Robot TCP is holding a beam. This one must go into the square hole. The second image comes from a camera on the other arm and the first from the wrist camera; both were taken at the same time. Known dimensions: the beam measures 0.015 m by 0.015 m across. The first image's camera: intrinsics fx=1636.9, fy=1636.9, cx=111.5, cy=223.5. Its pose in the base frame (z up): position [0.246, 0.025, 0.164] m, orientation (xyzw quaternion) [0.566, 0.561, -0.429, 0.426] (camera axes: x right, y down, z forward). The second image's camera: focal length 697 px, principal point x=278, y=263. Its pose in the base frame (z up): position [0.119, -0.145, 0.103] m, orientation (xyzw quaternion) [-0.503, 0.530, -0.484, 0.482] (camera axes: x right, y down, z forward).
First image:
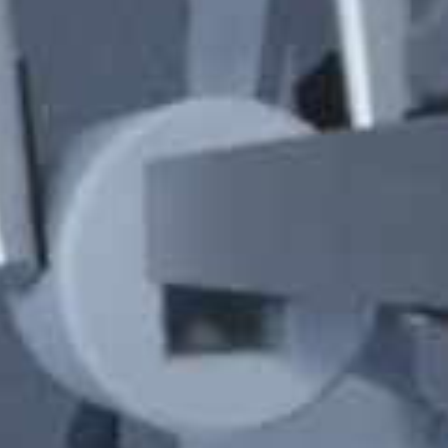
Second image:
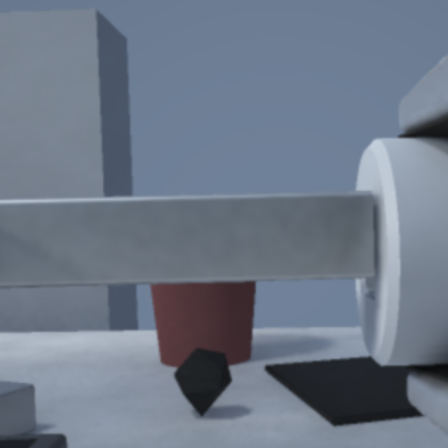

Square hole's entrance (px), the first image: x=228, y=292
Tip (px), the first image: x=203, y=219
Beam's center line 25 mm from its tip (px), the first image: x=278, y=217
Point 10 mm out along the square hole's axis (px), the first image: x=256, y=294
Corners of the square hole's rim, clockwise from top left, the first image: x=166, y=231, x=284, y=227, x=288, y=351, x=170, y=358
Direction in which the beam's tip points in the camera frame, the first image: [-0.27, 0.01, 0.96]
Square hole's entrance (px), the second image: x=366, y=251
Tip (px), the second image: x=366, y=234
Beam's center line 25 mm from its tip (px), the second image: x=228, y=238
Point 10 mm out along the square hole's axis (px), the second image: x=314, y=253
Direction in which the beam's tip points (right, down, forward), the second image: [1.00, -0.03, 0.03]
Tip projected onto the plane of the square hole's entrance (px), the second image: x=373, y=234
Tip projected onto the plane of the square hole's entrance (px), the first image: x=200, y=219
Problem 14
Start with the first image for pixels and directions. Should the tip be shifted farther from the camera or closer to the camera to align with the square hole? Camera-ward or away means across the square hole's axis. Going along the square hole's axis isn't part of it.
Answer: Farther
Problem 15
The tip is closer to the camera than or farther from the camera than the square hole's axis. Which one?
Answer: Closer
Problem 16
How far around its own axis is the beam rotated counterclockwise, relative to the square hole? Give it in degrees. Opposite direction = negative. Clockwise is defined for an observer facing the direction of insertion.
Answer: 0
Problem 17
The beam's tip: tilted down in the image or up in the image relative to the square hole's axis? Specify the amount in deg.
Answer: 0 degrees
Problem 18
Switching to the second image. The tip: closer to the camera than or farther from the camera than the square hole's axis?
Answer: Closer
